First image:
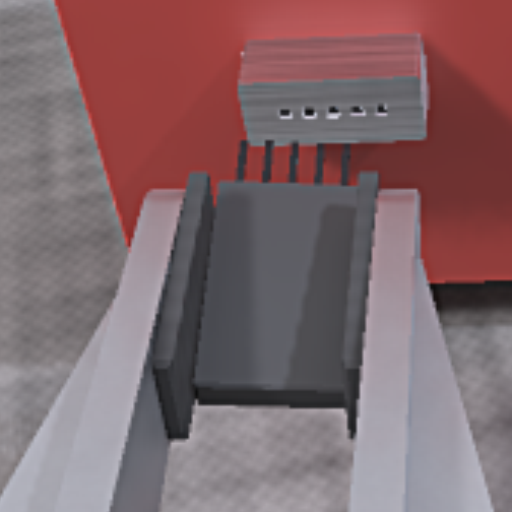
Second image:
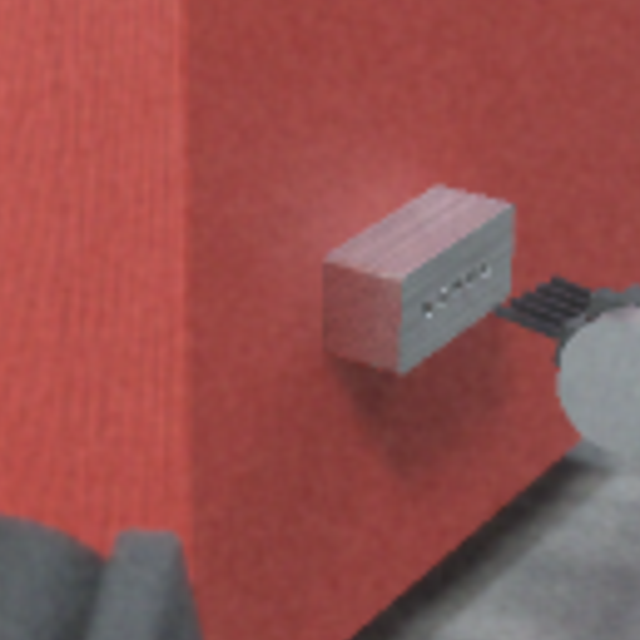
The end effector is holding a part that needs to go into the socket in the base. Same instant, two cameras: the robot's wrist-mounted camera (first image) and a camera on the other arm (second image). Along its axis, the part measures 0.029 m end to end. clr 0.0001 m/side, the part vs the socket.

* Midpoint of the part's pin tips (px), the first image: (295, 144)
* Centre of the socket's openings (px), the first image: (332, 112)
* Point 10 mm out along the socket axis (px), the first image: (325, 177)
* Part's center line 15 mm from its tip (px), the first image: (284, 265)
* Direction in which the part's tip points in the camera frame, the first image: [-0.01, -0.77, 0.64]
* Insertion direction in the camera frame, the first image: [0.00, -0.67, 0.74]
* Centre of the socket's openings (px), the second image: (458, 287)
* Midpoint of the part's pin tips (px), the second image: (524, 294)
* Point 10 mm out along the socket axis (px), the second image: (566, 316)
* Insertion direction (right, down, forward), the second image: [-0.89, -0.26, 0.37]
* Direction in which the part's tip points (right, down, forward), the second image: [-0.88, -0.37, 0.30]
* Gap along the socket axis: 8 mm
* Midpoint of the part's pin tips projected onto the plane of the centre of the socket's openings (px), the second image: (442, 272)
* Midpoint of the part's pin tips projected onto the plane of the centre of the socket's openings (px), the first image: (302, 95)

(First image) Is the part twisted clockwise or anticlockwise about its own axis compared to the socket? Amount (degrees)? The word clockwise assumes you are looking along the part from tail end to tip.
Clockwise, 7°

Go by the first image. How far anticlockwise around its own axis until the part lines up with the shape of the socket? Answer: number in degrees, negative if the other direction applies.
7

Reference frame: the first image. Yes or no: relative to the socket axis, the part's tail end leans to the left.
No

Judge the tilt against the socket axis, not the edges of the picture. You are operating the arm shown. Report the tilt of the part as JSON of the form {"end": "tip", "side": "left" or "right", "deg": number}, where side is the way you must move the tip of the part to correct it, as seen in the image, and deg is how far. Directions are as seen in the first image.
{"end": "tip", "side": "right", "deg": 2}

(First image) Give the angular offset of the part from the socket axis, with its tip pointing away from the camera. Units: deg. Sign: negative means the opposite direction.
-8

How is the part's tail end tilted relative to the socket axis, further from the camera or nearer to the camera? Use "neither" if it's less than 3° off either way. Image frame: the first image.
Further

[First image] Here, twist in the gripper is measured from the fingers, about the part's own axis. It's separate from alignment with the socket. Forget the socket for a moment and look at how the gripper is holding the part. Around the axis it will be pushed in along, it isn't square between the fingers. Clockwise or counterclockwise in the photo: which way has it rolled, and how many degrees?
clockwise, 4 degrees

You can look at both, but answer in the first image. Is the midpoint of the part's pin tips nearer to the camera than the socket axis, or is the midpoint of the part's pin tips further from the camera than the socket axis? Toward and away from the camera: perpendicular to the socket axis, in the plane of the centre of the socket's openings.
Nearer

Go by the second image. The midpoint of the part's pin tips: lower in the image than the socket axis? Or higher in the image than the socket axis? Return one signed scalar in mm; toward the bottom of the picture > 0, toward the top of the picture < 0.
-1

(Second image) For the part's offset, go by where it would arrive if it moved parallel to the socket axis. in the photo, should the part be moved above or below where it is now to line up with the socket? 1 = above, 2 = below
2
